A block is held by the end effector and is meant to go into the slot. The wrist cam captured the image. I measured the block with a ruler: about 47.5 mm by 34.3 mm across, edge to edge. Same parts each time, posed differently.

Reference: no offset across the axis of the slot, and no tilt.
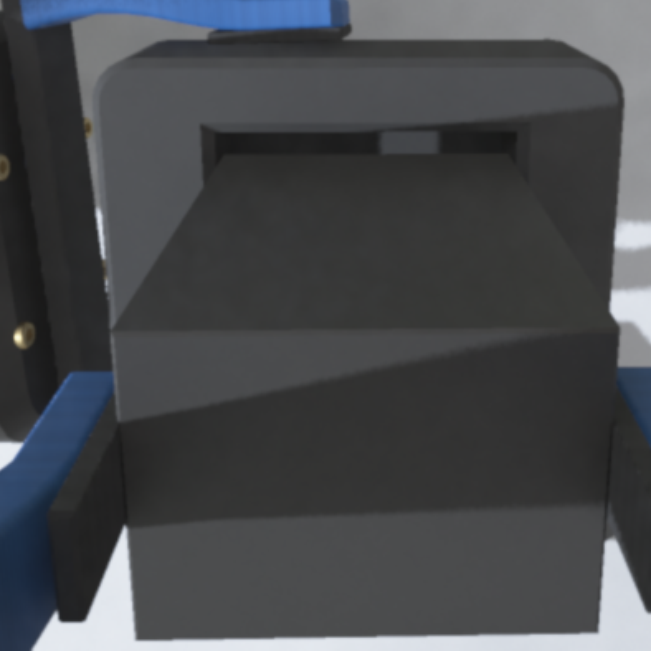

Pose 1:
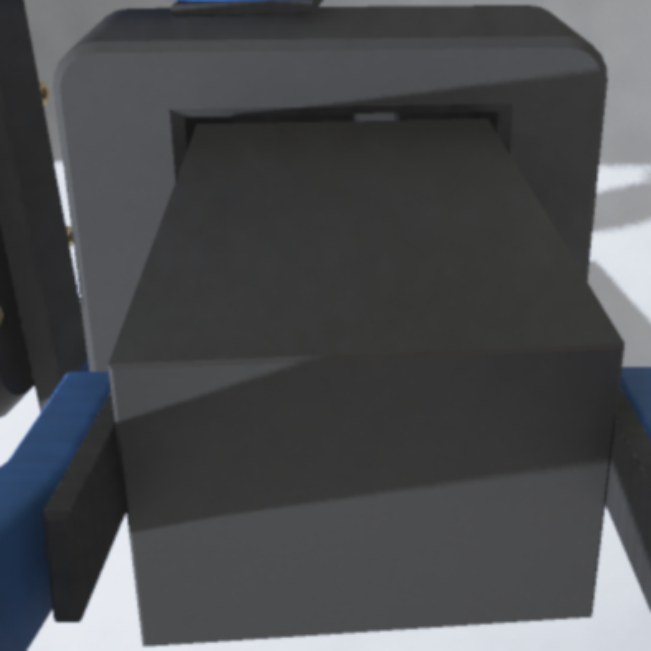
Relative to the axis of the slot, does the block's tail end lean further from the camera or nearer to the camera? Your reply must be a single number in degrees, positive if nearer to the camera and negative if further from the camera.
0
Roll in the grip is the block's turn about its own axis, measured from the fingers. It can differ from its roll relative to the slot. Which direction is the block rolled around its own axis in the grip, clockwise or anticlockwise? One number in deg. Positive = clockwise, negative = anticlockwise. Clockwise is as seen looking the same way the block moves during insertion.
0
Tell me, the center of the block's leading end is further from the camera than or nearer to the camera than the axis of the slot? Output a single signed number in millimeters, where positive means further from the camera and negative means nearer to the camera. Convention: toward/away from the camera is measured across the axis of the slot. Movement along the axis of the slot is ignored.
-2.5
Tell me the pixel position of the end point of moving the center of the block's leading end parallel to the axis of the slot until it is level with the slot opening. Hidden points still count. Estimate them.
(344, 212)
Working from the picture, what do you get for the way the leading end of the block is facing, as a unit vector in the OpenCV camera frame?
[-0.08, -0.35, 0.93]

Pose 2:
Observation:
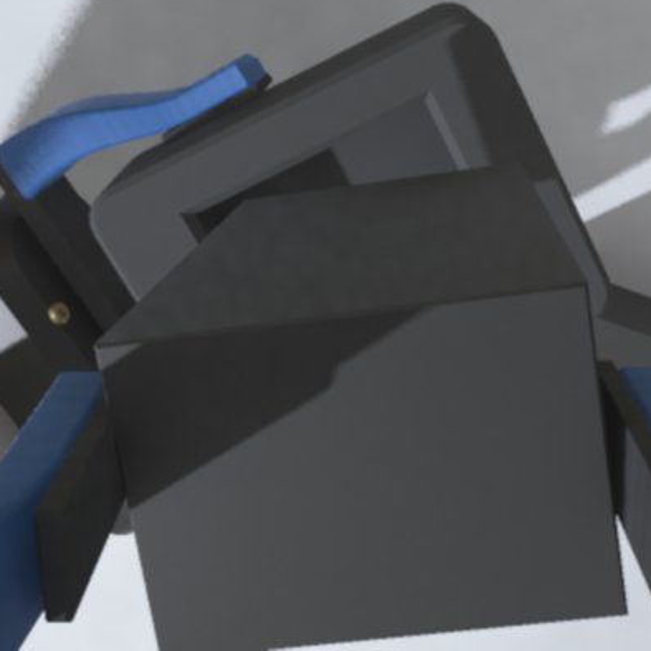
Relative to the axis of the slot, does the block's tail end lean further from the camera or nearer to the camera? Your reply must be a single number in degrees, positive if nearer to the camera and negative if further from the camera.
6
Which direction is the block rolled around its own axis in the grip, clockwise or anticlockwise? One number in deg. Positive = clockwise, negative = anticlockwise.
-9
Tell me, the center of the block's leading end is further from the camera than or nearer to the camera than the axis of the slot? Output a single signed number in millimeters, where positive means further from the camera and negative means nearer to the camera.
-4.2
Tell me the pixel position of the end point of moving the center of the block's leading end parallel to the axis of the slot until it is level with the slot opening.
(389, 221)
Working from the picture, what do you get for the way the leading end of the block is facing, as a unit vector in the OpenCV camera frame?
[0.06, -0.15, 0.99]

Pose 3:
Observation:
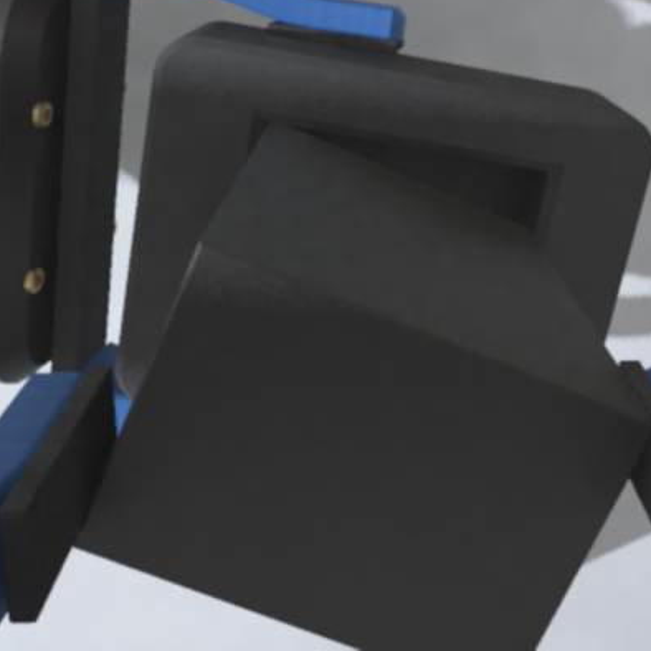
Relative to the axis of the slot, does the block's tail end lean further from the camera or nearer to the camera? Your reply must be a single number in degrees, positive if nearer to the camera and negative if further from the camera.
2
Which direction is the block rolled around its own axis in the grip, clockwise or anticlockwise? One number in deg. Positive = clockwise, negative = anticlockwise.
24
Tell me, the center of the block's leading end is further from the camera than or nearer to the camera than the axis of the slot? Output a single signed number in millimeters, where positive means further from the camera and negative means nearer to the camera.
-1.5
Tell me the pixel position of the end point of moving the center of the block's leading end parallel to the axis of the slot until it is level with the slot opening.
(361, 244)
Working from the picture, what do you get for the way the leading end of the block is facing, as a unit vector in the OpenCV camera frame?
[-0.03, -0.20, 0.98]

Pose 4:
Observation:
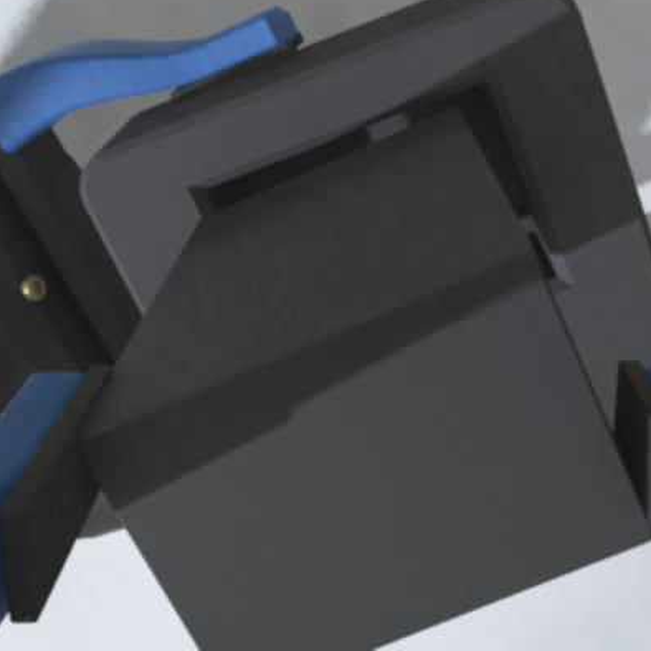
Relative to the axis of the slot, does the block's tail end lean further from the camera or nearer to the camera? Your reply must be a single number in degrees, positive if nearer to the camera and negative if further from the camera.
3
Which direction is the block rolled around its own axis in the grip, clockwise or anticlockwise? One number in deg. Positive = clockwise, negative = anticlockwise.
-24
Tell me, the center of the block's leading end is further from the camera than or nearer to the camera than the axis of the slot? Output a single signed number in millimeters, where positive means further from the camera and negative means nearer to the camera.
0.5
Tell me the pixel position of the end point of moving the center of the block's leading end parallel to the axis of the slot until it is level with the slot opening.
(369, 241)
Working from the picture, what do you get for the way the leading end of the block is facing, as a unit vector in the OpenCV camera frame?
[-0.02, -0.24, 0.97]

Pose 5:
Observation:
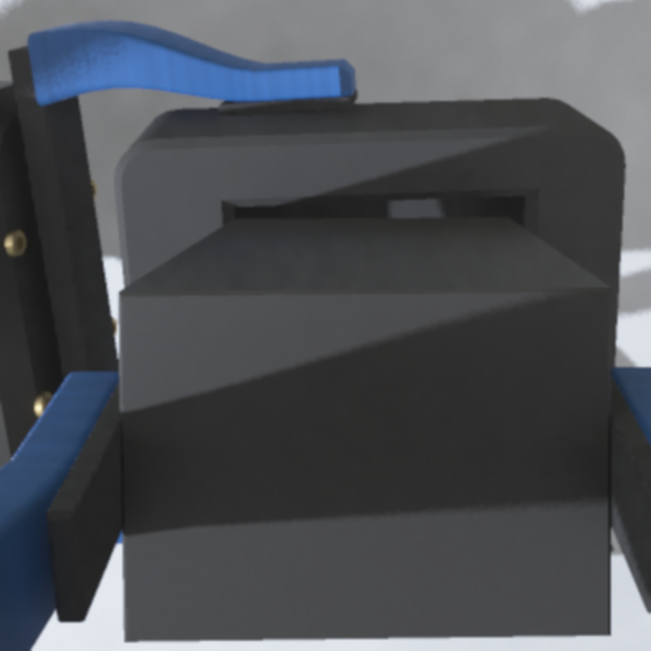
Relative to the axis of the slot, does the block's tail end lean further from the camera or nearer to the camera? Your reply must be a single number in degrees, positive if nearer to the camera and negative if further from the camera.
13
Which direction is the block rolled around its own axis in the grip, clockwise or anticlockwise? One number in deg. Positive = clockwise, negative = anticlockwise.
0
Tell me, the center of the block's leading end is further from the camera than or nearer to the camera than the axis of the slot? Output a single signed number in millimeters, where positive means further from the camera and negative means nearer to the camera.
-2.2
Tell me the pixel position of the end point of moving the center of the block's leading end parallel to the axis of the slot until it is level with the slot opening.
(368, 298)
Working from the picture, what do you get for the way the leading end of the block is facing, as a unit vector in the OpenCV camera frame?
[-0.01, -0.03, 1.00]
